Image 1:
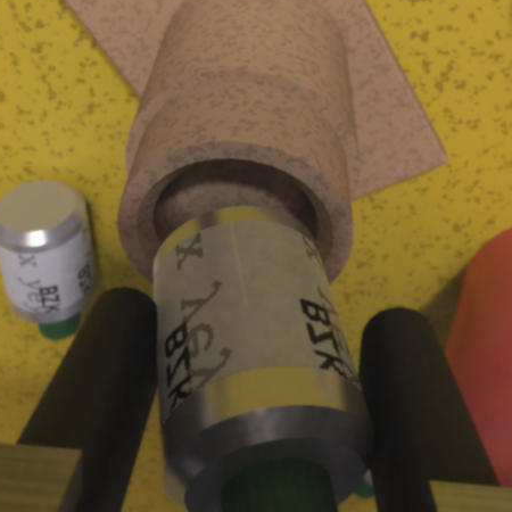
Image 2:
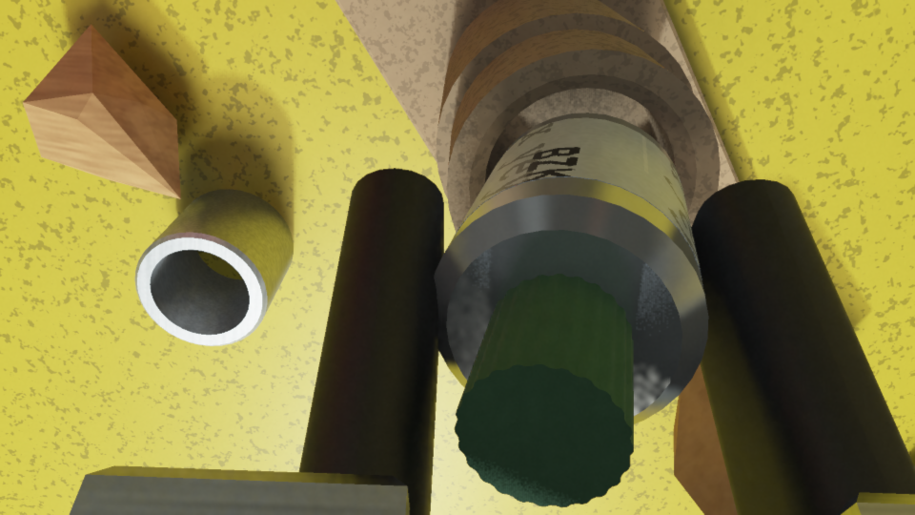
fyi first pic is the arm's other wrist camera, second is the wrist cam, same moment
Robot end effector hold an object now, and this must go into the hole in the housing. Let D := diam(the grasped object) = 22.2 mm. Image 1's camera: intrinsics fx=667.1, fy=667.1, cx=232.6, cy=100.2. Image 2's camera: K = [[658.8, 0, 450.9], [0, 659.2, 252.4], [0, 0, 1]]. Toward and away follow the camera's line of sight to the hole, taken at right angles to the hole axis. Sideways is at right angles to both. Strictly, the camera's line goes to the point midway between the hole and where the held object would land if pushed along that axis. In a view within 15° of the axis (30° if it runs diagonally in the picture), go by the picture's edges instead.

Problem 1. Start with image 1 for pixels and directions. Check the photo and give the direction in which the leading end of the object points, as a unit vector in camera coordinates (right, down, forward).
[-0.13, -0.57, 0.81]

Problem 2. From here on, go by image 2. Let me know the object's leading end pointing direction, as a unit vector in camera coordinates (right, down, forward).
[0.24, -0.41, 0.88]

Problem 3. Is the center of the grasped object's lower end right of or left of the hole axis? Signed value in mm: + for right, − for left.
0

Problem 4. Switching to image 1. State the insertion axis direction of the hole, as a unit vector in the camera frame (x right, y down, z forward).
[0.08, -0.55, 0.83]

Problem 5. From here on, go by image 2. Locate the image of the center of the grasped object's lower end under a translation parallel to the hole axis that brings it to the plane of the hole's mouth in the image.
(578, 190)

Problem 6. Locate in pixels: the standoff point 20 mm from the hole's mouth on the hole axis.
(612, 264)

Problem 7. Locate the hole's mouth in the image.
(581, 188)

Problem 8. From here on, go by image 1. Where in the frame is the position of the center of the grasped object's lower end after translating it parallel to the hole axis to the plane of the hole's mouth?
(236, 235)

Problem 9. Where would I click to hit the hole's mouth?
(233, 236)

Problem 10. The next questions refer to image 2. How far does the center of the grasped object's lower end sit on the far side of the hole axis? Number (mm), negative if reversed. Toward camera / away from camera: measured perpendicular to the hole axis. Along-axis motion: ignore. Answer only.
0

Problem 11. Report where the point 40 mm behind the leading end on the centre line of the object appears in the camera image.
(545, 414)

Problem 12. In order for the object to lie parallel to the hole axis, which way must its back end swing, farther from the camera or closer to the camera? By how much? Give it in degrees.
Farther, 7°

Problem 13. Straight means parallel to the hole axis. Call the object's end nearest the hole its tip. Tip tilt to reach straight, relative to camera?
7° toward the camera.

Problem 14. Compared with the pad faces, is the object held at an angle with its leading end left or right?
Right

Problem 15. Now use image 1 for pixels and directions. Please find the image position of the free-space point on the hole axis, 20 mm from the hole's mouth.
(220, 359)

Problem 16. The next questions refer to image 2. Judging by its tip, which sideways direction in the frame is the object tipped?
Right

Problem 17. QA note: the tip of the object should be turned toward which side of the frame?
Left

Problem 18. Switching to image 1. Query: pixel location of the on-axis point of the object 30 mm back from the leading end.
(274, 482)

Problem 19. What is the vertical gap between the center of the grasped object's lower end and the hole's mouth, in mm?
4 mm

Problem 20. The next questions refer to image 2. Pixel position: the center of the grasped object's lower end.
(583, 202)

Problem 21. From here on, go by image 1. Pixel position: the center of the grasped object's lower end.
(234, 255)

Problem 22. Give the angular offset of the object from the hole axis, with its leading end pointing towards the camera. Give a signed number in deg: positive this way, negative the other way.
1

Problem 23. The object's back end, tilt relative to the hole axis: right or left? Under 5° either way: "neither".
Right

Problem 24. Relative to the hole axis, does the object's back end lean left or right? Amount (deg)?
Right, 12°
